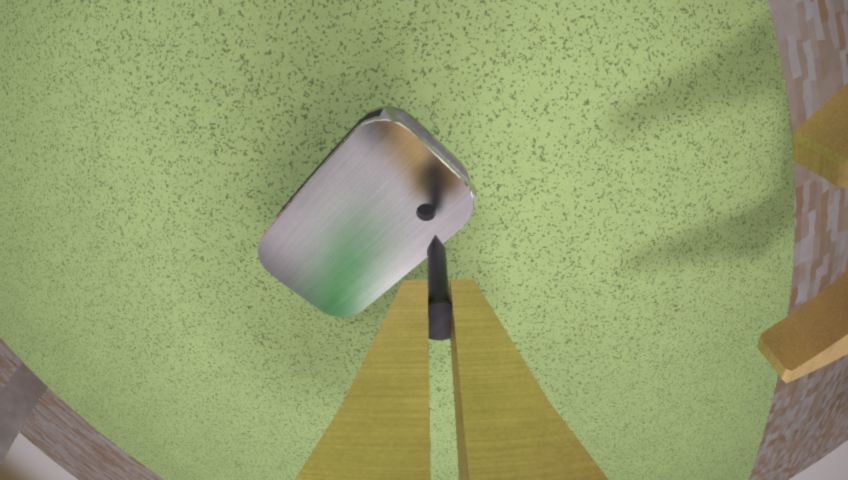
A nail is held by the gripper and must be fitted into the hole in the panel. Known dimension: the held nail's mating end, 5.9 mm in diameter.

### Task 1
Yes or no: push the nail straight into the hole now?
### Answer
No. Shift the nail 3 mm to the left and 5 mm toward the viewer. Then push it straight in.
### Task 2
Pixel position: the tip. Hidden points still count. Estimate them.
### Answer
(435, 236)
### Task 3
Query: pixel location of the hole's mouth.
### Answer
(426, 212)
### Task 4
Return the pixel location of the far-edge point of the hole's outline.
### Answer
(426, 221)
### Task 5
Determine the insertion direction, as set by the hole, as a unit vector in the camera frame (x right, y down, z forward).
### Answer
[0.01, -0.52, 0.85]
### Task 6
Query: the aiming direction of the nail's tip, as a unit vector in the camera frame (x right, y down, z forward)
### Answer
[0.00, -0.52, 0.86]
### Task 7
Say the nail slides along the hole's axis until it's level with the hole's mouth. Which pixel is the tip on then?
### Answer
(435, 225)
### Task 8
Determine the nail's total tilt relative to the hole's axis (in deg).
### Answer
1.0°
